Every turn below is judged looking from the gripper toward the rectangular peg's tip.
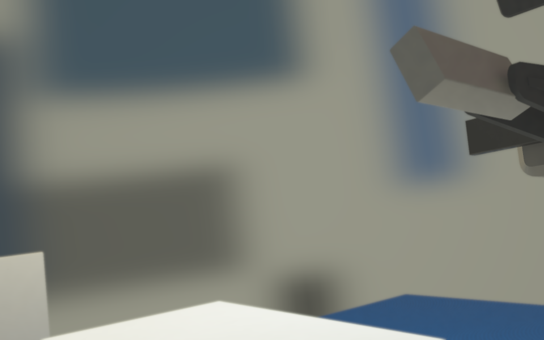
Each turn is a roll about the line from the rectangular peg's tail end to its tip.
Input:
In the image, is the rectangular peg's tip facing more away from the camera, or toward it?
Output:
toward

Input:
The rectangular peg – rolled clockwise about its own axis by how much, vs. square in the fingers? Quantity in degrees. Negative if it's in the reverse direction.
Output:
23
